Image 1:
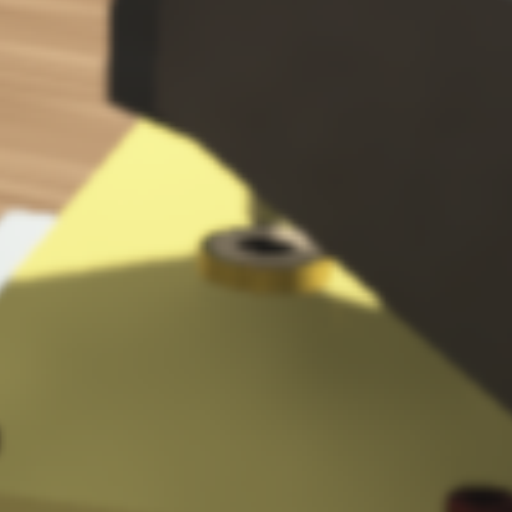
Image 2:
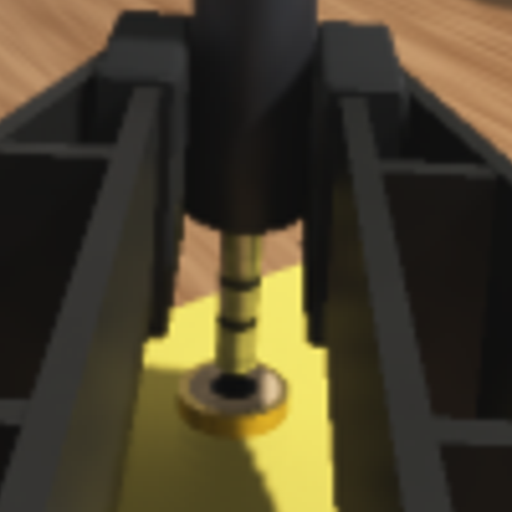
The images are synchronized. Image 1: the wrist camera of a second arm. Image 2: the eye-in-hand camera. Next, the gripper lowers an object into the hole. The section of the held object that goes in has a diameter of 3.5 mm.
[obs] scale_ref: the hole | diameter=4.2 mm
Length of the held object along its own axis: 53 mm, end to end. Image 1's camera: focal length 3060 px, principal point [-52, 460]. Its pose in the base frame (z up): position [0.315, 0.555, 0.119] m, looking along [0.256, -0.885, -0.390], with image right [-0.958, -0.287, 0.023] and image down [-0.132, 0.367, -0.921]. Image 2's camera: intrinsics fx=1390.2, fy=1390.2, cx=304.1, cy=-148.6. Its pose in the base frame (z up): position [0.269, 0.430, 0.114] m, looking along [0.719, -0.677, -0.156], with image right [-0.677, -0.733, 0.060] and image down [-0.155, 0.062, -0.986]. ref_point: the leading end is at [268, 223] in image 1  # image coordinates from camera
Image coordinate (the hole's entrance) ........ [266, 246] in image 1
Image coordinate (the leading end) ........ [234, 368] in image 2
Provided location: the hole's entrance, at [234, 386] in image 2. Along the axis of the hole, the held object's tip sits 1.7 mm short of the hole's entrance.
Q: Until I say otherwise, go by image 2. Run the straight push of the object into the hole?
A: Yes. It's lined up and straight, so slide it straight in.

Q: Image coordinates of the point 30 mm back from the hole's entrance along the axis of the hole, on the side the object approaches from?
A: [253, 38]

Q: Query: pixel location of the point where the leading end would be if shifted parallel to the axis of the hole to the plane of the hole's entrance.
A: [233, 387]

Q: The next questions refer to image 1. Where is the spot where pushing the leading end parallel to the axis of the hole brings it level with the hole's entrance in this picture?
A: [266, 246]
